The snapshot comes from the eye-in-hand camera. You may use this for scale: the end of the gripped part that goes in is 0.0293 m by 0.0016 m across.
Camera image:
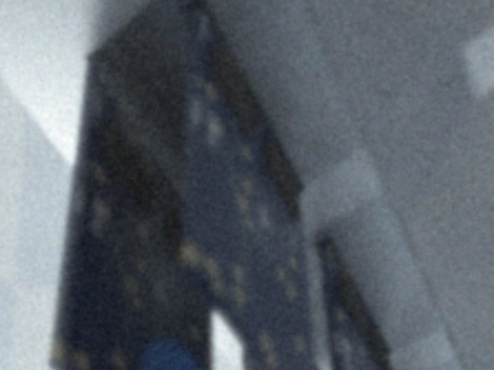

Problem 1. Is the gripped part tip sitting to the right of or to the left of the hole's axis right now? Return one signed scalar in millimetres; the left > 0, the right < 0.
0.5
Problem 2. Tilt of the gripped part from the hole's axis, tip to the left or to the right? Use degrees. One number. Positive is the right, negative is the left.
0
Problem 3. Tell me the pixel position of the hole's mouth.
[159, 148]
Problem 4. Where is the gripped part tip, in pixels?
[155, 148]
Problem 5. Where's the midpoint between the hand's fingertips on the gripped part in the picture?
[145, 364]
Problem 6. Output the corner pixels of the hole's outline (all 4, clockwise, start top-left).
[83, 56], [104, 45], [222, 223], [204, 231]
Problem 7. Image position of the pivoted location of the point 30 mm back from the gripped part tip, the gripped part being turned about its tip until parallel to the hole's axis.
[147, 320]
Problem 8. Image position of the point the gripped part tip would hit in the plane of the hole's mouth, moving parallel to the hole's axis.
[155, 148]
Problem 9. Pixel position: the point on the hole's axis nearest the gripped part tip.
[159, 149]
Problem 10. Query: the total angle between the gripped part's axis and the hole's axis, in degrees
0 degrees
